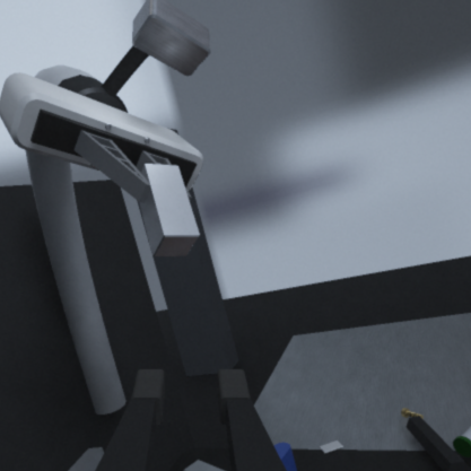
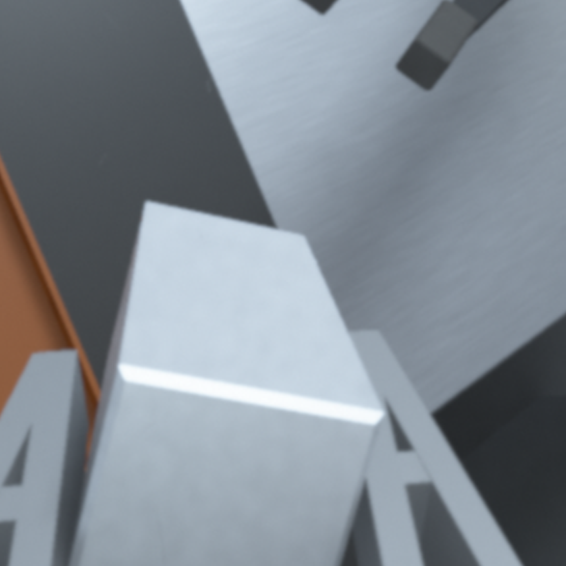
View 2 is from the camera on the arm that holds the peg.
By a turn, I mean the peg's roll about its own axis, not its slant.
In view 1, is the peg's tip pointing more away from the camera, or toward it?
toward

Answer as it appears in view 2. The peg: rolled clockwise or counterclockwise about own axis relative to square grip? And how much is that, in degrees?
15.8 degrees clockwise

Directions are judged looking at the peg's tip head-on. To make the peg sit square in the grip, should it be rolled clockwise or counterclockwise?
clockwise

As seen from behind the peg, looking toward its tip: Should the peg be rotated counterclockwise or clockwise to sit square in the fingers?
counterclockwise

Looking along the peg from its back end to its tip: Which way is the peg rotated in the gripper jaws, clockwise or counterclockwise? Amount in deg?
15.8 degrees clockwise
